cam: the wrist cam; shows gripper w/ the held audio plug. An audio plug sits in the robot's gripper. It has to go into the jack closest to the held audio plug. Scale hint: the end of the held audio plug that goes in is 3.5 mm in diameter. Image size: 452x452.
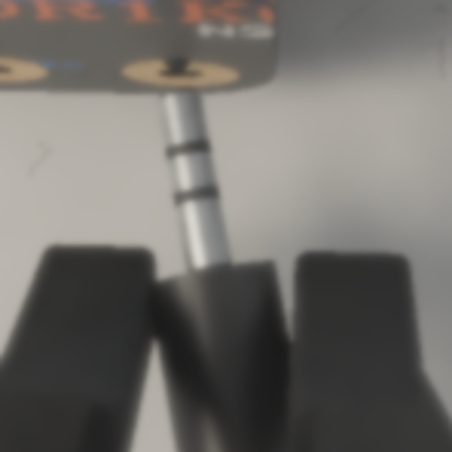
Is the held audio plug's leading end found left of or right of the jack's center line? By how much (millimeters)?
left, 0.2 mm
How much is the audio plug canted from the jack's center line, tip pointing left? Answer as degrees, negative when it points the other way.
+12
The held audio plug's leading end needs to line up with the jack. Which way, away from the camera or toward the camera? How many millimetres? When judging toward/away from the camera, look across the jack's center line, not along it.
away, 5.1 mm
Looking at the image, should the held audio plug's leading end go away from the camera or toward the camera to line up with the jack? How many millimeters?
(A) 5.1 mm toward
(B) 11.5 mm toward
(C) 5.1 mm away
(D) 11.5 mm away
C
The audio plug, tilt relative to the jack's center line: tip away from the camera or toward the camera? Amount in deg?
toward, 1°
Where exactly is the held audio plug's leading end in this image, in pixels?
(177, 90)
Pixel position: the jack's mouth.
(180, 73)
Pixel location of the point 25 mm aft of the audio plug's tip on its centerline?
(238, 423)
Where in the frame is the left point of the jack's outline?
(157, 72)
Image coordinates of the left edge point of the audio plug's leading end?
(161, 93)
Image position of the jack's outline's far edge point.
(180, 77)
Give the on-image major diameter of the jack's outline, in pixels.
47 px
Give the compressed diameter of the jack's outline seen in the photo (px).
9 px
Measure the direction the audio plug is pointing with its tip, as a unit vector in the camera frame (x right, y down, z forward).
[-0.18, -0.95, 0.25]
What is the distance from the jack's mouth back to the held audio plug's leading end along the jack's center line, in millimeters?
2.4 mm
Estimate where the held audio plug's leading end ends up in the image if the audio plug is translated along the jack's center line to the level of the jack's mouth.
(178, 59)
